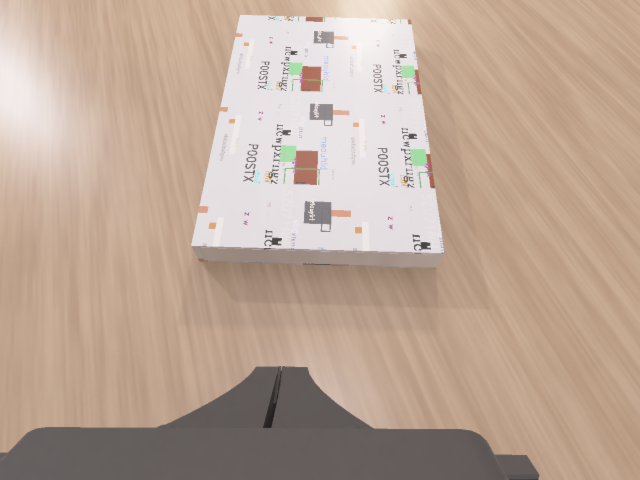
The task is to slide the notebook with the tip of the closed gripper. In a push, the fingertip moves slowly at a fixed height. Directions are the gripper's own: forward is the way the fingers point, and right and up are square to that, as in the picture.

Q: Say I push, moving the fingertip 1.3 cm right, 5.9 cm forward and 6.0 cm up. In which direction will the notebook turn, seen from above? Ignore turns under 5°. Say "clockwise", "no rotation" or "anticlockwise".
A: no rotation

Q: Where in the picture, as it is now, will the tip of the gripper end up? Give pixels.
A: (323, 164)
